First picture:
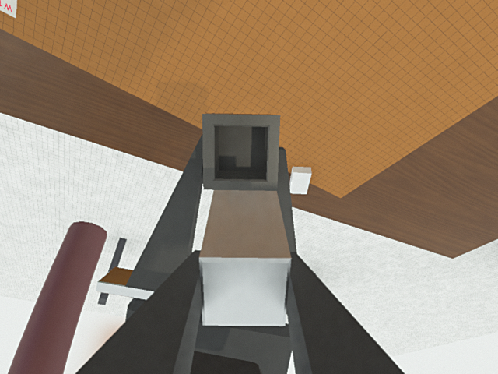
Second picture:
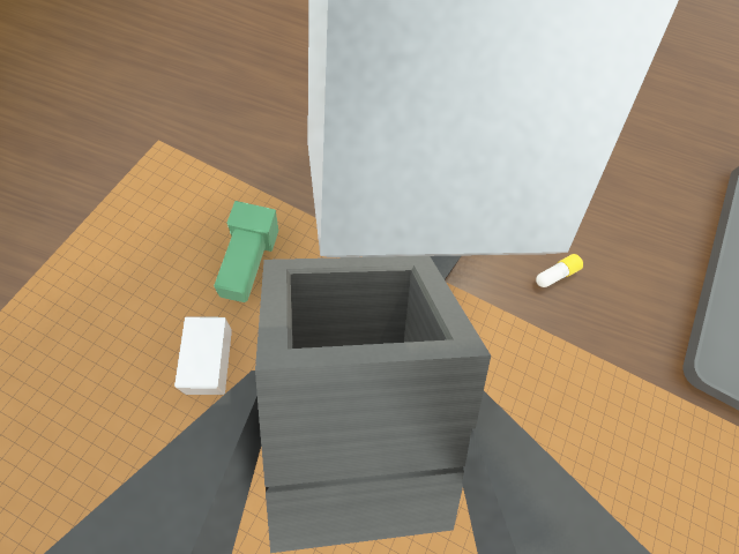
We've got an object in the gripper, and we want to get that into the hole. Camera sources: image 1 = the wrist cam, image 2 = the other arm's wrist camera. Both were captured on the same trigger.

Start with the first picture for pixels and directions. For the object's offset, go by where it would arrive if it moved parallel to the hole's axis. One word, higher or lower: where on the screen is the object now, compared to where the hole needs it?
lower
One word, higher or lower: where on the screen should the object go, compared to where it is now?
higher
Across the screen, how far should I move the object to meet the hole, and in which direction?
2.0 mm to the left
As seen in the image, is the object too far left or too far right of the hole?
Too far right
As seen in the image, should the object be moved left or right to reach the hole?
Left
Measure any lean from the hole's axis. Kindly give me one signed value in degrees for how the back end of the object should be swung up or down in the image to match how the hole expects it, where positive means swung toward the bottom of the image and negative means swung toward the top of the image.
-11°
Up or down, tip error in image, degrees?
Up 11°
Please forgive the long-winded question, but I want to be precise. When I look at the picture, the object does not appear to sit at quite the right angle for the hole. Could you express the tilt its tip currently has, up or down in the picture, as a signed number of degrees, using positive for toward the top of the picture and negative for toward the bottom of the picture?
+11°
